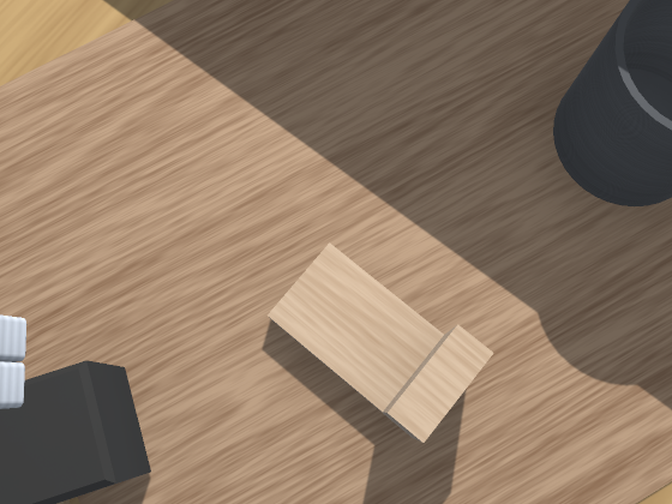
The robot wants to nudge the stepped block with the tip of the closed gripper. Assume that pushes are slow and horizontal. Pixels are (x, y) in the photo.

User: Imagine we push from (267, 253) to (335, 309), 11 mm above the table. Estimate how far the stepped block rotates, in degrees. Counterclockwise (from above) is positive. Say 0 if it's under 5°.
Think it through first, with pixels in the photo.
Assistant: In the photo, it goes mostly right.
The center of mass is at (392, 354).
The push's line passes through the center of mass.
Pushing right, through the center of mass, slides it with almost no turn.
Answer: 0
